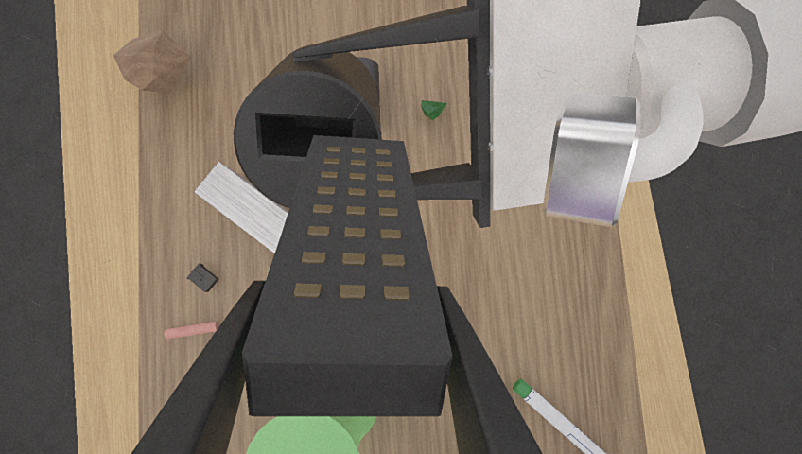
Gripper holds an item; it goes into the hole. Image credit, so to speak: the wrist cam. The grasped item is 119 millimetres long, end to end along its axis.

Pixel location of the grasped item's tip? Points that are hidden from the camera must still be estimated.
(358, 155)
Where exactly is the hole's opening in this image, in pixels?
(306, 139)
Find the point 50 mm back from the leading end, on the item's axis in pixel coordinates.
(355, 211)
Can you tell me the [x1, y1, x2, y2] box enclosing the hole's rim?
[259, 116, 352, 161]
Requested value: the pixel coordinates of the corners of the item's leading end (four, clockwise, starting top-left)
(316, 137), (400, 142), (397, 173), (317, 168)
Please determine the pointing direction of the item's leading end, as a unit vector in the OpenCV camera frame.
[-0.07, -0.48, 0.87]
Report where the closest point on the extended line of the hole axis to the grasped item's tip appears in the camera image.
(305, 141)
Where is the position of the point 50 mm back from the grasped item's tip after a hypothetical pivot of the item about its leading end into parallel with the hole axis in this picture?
(355, 211)
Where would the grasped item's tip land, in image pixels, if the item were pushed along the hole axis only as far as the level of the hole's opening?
(358, 153)
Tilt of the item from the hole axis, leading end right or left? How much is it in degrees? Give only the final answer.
0 degrees
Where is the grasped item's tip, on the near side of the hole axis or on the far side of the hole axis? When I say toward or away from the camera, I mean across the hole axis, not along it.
far side
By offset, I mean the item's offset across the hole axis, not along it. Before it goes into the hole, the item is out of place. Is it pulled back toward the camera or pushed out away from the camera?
Pushed out
